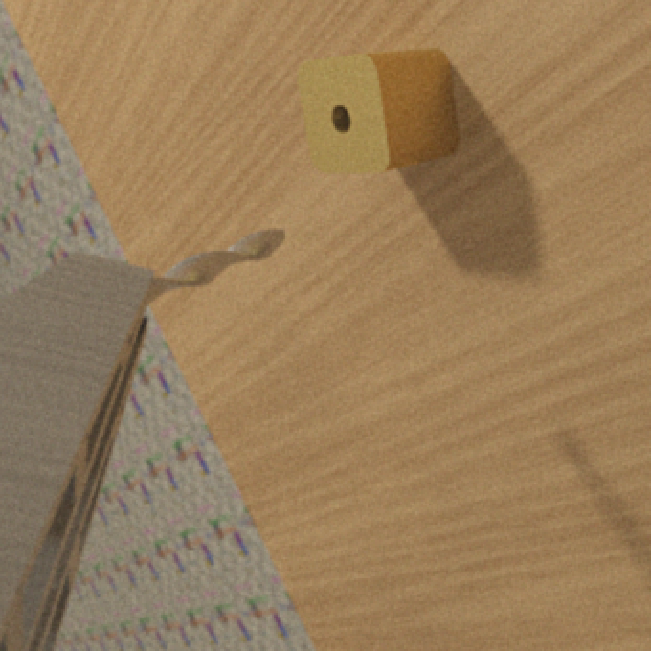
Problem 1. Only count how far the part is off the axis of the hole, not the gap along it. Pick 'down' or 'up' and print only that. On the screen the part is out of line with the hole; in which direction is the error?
down
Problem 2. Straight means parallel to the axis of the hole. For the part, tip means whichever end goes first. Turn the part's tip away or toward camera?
toward
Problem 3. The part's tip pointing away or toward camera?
away
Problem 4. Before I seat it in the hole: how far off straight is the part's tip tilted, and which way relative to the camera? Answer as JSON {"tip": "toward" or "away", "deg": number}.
{"tip": "away", "deg": 11.5}
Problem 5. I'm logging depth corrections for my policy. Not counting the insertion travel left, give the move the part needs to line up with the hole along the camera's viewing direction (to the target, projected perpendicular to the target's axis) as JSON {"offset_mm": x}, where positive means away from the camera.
{"offset_mm": -6.6}
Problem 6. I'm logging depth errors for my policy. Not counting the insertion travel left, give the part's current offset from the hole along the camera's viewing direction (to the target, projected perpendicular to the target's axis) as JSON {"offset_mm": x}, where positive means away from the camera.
{"offset_mm": 6.6}
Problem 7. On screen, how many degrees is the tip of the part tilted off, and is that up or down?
3.2°, up
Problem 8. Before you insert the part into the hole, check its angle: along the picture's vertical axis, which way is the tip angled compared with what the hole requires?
Up
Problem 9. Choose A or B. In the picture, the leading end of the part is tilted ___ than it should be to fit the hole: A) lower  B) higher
B
